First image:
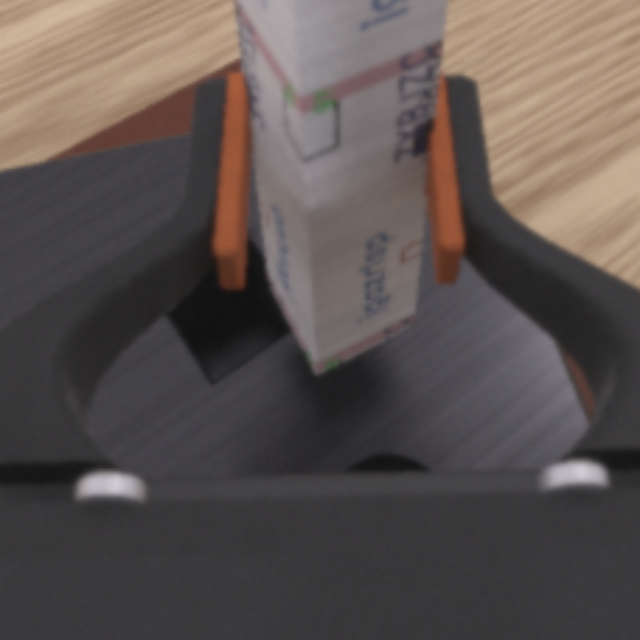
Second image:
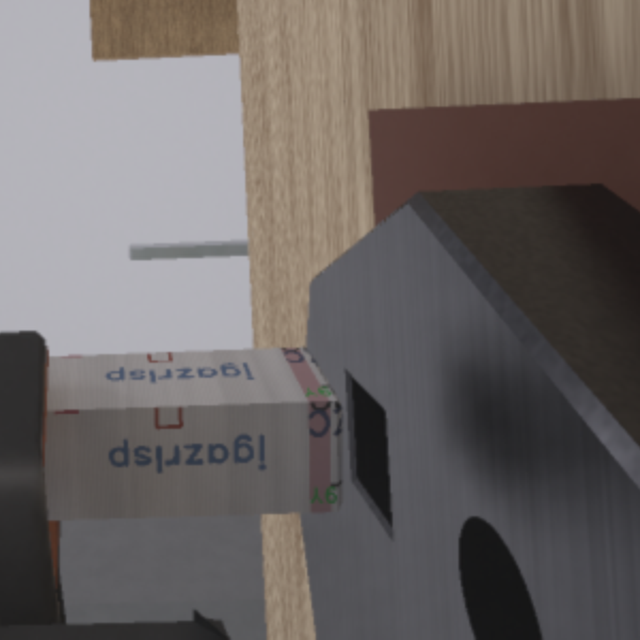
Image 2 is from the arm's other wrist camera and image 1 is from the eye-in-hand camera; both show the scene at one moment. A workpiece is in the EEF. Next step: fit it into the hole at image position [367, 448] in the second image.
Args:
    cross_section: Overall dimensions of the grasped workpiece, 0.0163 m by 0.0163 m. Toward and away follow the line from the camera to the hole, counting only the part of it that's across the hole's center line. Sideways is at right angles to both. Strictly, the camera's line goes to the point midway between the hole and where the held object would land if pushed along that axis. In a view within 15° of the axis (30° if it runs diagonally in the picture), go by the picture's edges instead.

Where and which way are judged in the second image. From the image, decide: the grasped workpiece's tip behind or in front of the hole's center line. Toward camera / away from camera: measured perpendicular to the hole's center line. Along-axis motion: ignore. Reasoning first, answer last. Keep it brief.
The second image: tip at (326, 424), hole at (367, 448)
The first image: tip at (340, 307), hole at (232, 303)
Let g be the gap along the axis, d the offset away from the second image's camera, and s the offset downward in the second image
s ≈ -3.7 mm
In the second image it looks 5.1 mm out along the axis: 0.96 g + 0.28 d = 5.1
In the first image it looks 15.9 mm across the axis (right is positive): -0.71 d - 0.7 s = 15.9
Solving: g = 10.8 mm, d = -18.7 mm
Answer: In front

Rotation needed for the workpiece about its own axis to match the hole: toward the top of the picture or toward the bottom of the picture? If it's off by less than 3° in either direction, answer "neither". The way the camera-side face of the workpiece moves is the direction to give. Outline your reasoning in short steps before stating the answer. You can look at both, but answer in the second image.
Across its tip, its midline runs from (326, 377) to (327, 469)
Matched to the hole, that would run from (323, 374) to (329, 473)
So it's rolled about 8° toward the bottom of the picture
Answer: Up

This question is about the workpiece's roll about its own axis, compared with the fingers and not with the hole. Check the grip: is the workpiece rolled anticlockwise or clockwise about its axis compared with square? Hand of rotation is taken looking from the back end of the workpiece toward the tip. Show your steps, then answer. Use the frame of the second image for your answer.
Across its tip, its midline runs from (326, 377) to (327, 469)
Square in the fingers, that would run from (333, 394) to (320, 451)
So it's rolled about 27° anticlockwise
Answer: Anticlockwise

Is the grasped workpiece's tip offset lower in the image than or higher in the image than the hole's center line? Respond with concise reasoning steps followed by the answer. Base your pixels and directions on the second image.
Tip at (326, 424), hole at (367, 448)
Gap along the axis ≈ 10.8 mm
Pushed straight in, it lands at (400, 421)
Its miss has a component of 25.9 px toward the top of the picture
Scale that way ≈ 7.05 px/mm
Offset = 25.9 / 7.05 = 3.7 mm
Answer: Higher
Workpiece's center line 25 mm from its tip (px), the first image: (339, 219)
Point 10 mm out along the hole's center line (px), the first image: (226, 273)
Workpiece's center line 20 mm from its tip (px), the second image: (190, 428)
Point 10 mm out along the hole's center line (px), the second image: (307, 450)
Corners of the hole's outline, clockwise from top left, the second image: (346, 374), (384, 414), (391, 534), (352, 478)
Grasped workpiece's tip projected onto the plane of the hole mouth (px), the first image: (340, 338)

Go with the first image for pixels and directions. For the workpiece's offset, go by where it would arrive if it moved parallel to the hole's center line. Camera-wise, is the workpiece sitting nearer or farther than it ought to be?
nearer

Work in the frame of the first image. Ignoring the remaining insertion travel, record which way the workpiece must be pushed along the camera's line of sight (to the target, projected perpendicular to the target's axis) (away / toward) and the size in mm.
Away, 8.8 mm

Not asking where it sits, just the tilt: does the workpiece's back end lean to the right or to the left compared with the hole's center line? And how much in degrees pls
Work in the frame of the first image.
0°

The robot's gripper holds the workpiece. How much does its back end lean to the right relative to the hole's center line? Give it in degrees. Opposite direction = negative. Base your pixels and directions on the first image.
0
